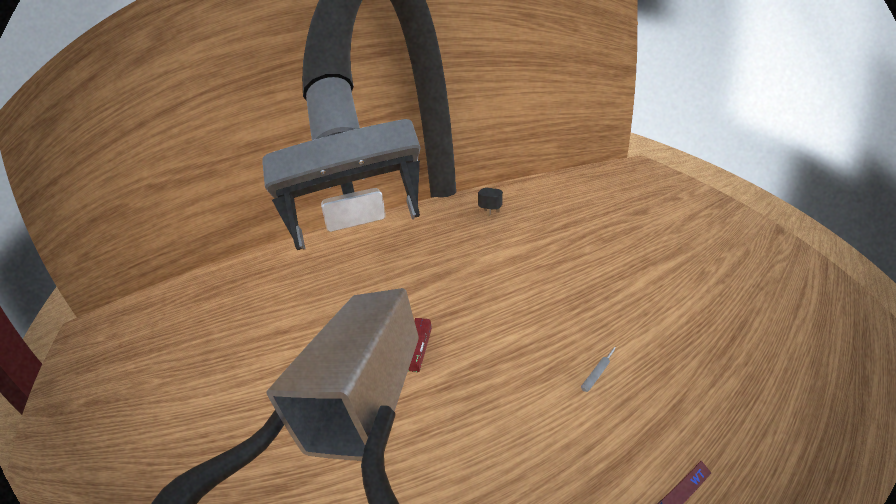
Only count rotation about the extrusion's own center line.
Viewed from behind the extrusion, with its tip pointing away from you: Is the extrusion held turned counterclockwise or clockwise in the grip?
counterclockwise

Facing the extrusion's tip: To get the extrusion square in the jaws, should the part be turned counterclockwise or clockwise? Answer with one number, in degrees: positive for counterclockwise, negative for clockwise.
7

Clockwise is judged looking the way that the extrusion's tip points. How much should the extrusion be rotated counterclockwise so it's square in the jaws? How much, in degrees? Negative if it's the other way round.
-7

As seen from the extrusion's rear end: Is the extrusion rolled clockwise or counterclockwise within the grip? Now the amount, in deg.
7° counterclockwise
